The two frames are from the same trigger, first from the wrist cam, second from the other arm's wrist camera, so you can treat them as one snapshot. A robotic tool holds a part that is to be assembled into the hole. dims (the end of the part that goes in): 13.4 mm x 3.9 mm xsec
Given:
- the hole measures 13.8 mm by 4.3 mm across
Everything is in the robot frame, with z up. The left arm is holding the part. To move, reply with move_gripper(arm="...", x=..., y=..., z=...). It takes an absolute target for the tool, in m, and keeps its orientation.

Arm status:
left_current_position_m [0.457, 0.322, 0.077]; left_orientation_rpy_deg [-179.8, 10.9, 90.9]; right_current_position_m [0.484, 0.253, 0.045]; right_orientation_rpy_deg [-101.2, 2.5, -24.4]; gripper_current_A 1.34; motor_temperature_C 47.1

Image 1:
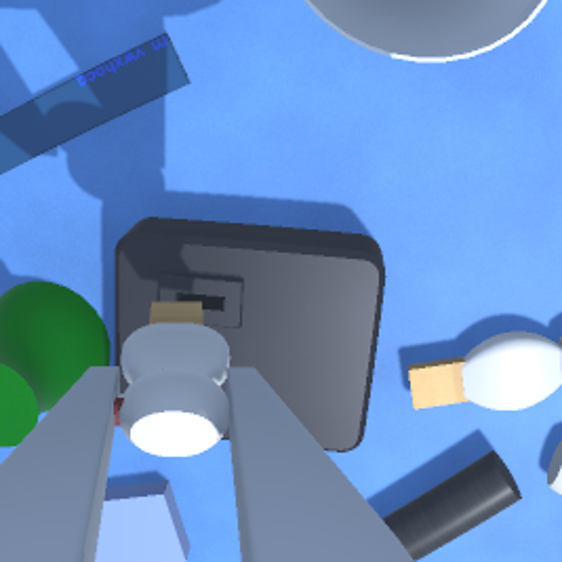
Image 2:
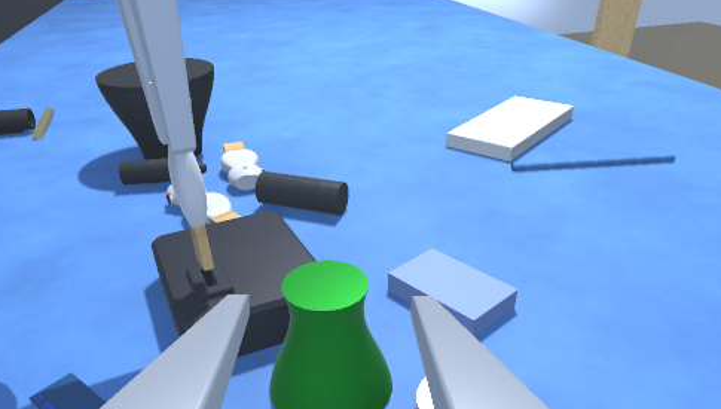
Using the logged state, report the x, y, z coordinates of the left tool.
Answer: [0.457, 0.322, 0.077]

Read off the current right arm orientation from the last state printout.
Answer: [-101.2, 2.5, -24.4]

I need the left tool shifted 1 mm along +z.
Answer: move_gripper(arm="left", x=0.457, y=0.322, z=0.078)
